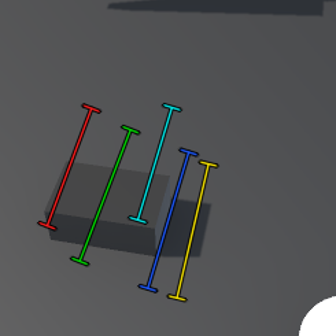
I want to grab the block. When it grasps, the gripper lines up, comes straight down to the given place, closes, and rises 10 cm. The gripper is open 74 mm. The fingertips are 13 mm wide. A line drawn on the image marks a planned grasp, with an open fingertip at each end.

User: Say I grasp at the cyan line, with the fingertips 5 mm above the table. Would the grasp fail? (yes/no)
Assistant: yes
